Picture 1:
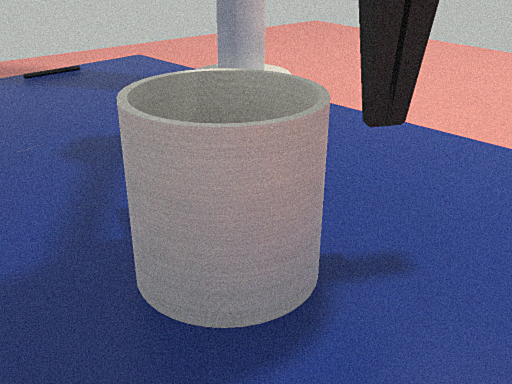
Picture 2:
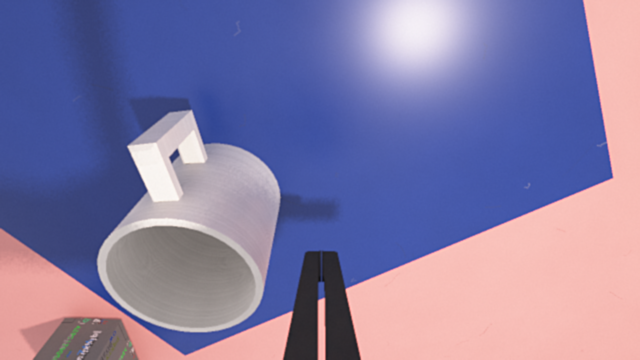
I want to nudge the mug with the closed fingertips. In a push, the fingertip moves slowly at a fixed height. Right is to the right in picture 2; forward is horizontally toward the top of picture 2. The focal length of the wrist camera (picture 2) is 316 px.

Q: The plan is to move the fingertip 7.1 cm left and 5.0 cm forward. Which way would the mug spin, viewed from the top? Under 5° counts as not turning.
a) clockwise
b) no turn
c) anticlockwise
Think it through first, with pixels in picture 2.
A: The push goes from (321, 253) to (159, 169).
In picture 2, it goes mostly left.
The center of mass is at (207, 216). Projected to the push's height, it's at (191, 247).
The push's line passes above the center of mass.
Pushing left, above the center of mass, turns it counterclockwise.
Answer: c

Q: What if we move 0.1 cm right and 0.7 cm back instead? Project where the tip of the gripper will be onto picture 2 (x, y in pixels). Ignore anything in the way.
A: (323, 263)

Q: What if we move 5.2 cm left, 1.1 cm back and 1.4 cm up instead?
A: (216, 289)
